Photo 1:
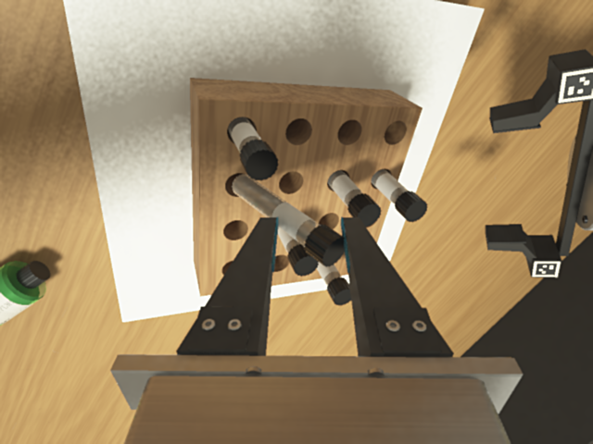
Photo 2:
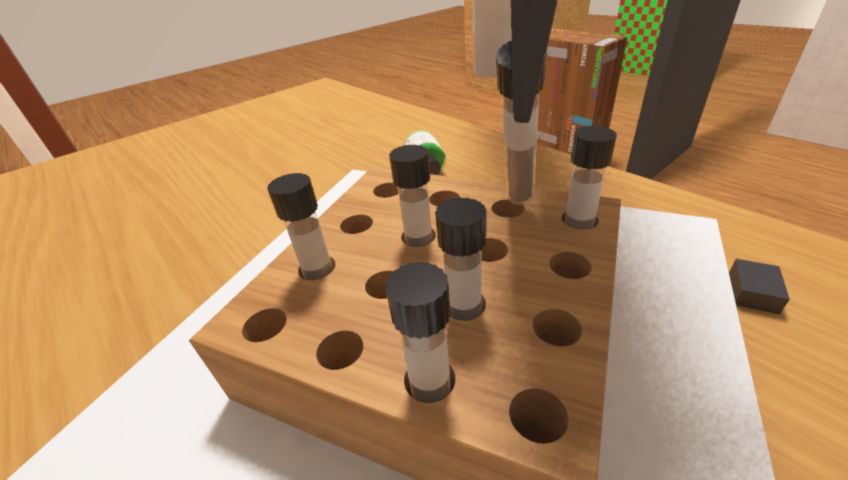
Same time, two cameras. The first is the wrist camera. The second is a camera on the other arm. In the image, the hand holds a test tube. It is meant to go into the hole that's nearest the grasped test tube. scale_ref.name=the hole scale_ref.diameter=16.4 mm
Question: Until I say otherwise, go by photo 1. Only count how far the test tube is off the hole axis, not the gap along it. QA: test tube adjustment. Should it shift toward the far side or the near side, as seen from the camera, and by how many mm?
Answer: Far side, 5 mm
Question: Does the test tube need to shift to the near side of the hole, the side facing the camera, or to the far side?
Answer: far
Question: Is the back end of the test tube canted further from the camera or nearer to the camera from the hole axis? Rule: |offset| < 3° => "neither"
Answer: further
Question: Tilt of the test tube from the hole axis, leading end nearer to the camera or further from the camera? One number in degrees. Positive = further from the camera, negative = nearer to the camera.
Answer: -8
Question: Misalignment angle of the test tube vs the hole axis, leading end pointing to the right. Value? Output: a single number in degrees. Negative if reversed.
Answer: -20
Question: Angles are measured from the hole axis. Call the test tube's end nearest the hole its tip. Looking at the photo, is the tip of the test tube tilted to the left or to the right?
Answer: To the left.
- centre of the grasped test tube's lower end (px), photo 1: (240, 183)
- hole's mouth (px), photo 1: (238, 185)
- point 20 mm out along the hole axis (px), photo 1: (246, 202)
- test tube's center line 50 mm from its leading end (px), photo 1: (298, 225)
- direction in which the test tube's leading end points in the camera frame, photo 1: [-0.66, -0.47, 0.59]
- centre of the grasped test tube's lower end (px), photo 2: (520, 195)
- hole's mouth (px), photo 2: (508, 208)
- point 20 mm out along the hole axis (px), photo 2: (509, 172)
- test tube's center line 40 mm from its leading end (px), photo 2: (520, 133)
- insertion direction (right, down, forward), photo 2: [0.08, 0.79, 0.61]
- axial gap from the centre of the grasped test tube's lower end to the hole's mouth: 8 mm
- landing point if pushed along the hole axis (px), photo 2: (519, 208)
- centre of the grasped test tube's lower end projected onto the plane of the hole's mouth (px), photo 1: (237, 177)
